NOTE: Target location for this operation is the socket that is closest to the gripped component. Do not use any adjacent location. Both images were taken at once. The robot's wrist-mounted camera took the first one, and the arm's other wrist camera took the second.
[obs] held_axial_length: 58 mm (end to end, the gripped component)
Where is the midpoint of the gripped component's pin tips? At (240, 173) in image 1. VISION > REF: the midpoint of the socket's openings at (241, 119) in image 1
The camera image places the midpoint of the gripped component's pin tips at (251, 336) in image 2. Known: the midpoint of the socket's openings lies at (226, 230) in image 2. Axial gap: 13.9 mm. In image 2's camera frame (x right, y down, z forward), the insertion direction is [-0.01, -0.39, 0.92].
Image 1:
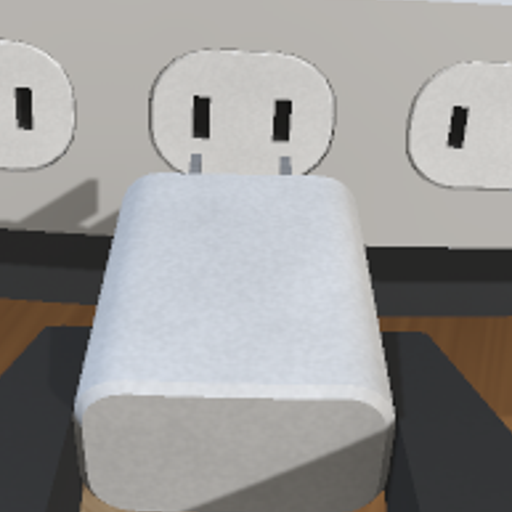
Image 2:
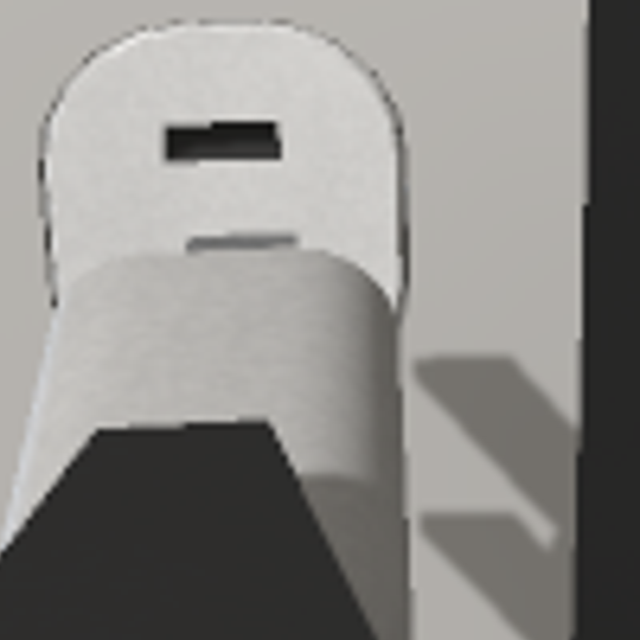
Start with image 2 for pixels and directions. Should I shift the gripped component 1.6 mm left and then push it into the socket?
Not yet. Tilt the gripped component's rear end 2 degrees right, pivoting on its leading end. Then make that move, and slide it straight in.

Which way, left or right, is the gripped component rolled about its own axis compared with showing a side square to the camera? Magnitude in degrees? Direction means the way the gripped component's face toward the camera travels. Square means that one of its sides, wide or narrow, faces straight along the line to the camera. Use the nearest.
Left, 8 degrees
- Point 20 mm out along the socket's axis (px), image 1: (240, 185)
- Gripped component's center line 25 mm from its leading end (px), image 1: (238, 270)
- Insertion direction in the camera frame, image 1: [-0.01, -0.39, 0.92]
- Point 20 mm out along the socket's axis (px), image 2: (222, 390)
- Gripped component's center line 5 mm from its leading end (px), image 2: (247, 380)
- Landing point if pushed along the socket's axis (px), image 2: (251, 229)
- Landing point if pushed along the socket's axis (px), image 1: (241, 128)

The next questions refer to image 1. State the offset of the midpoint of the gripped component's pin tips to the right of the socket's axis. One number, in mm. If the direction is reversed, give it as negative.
-0.1
